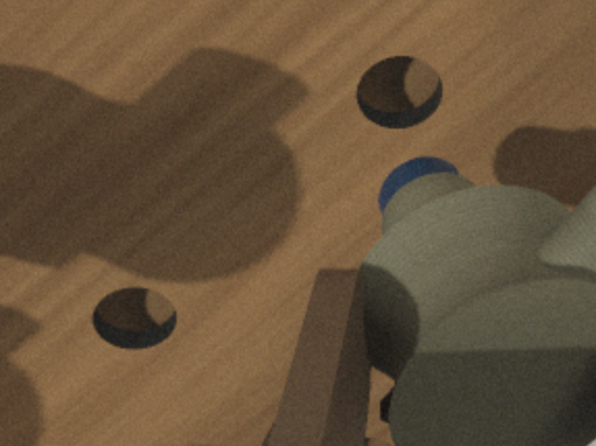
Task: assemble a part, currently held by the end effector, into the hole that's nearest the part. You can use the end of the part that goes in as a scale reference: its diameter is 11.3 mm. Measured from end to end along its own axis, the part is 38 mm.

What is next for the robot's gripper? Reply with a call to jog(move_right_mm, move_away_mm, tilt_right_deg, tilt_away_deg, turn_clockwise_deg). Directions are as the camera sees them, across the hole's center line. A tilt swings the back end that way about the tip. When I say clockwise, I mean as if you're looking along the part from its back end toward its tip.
jog(-0.2, -7.5, -11, -3, 0)
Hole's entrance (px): (399, 92)
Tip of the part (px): (419, 190)
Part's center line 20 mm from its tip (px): (469, 287)
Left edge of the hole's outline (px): (356, 100)
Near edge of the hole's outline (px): (393, 56)
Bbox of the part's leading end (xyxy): [379, 156, 458, 223]
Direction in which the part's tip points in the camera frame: [-0.37, -0.53, 0.76]
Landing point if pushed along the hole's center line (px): (409, 138)
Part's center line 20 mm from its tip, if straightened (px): (437, 289)
